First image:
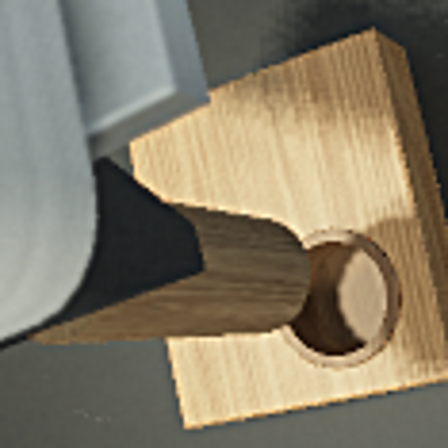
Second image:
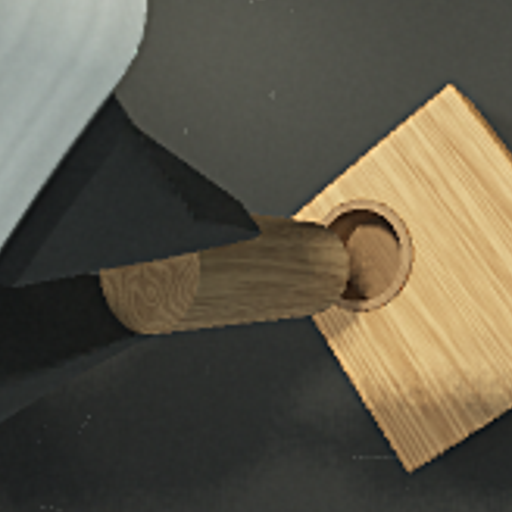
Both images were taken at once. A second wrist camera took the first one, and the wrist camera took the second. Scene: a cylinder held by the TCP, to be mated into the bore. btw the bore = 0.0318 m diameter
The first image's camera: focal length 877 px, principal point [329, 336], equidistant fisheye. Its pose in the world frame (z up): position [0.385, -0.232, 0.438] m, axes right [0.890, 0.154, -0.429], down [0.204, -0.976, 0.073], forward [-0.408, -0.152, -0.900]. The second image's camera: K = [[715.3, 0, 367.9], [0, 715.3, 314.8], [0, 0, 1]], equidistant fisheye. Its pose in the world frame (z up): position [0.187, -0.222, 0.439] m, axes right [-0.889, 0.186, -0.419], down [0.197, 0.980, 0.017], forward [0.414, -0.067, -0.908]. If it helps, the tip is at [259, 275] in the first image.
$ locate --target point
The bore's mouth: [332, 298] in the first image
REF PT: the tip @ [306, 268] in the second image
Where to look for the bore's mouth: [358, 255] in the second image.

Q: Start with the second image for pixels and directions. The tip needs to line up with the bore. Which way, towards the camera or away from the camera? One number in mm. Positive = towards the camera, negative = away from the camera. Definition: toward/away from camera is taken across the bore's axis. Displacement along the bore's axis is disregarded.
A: -3.4
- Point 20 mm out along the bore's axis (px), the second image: [330, 251]
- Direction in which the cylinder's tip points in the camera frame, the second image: [0.39, -0.05, 0.92]
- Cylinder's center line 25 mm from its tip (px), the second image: [260, 267]
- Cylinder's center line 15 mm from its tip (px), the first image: [224, 273]
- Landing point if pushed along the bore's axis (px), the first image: [332, 274]
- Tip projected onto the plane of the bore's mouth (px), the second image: [365, 273]
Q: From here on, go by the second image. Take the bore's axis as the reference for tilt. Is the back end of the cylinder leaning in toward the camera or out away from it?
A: toward
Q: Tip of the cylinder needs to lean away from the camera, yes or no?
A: No
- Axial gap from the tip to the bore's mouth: 40.2 mm
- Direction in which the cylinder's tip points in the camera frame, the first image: [0.44, -0.03, 0.90]
